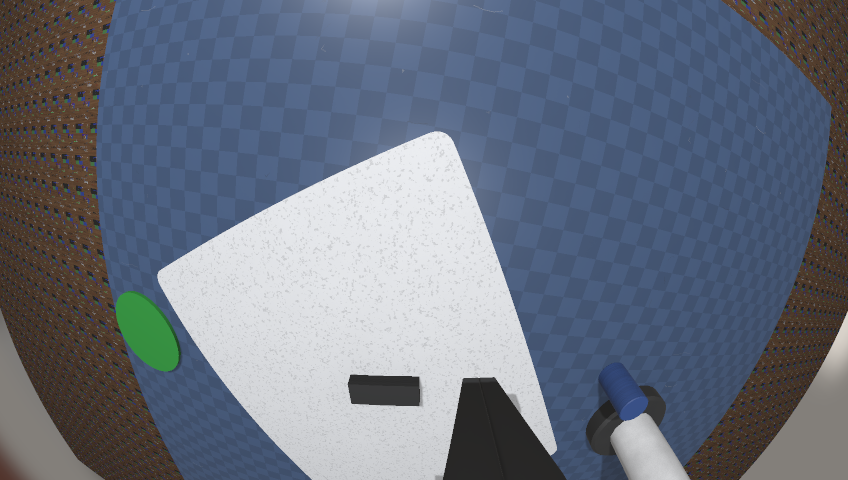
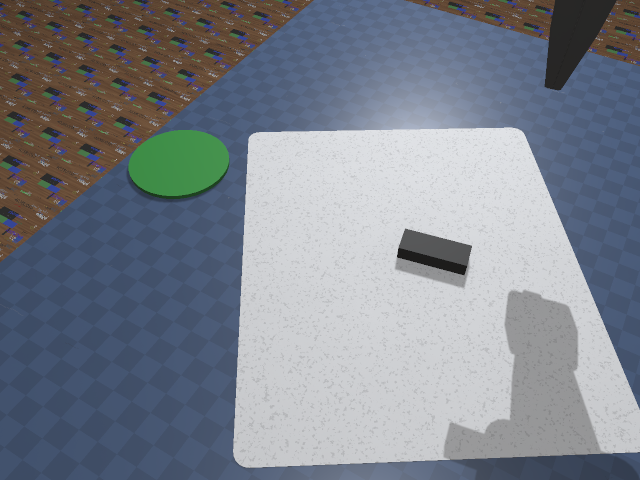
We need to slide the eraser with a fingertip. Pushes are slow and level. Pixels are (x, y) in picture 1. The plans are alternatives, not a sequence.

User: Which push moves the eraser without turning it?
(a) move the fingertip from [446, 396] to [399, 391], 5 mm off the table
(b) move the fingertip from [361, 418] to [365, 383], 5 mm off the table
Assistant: (a)
